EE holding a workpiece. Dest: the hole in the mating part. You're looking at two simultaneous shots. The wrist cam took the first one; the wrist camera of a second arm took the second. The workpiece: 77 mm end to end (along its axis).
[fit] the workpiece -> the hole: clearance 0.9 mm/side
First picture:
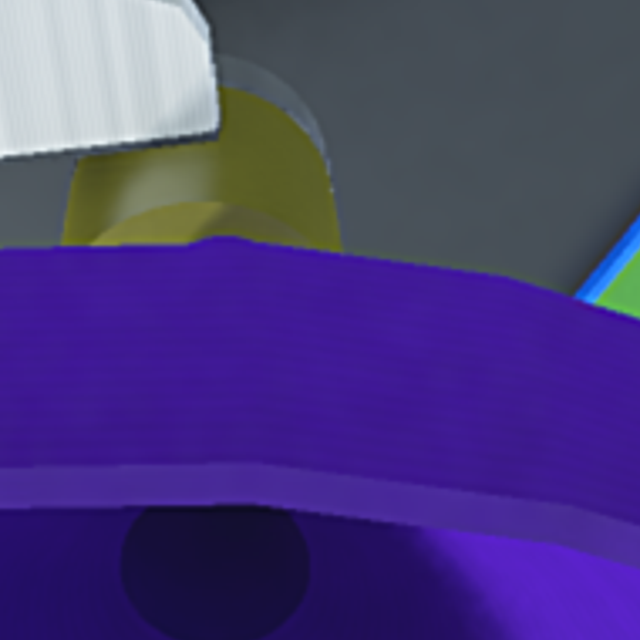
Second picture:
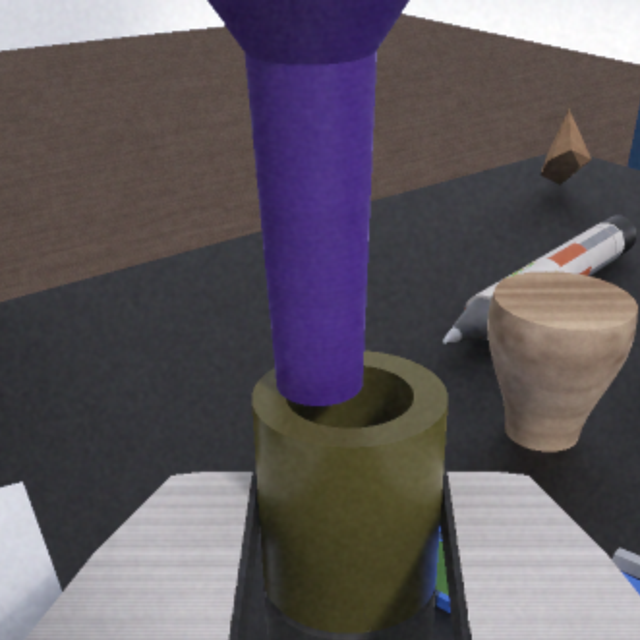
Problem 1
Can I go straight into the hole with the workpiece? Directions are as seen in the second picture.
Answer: No. Move the workpiece 2.9 mm right and 1.8 mm to the near side. Then guide it straight in.
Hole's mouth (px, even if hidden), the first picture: (201, 345)
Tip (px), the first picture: (225, 300)
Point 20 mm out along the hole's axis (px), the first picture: (201, 515)
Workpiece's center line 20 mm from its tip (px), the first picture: (218, 463)
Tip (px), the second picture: (319, 383)
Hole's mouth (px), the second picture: (349, 394)
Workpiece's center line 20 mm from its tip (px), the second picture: (314, 174)
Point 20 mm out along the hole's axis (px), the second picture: (349, 182)
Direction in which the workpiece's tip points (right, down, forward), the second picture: [0.00, 0.81, 0.59]
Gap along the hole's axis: 0.3 mm
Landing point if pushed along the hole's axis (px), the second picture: (319, 385)
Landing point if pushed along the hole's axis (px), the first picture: (225, 298)
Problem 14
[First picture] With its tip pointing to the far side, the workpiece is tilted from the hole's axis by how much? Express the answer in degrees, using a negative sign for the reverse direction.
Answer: 0
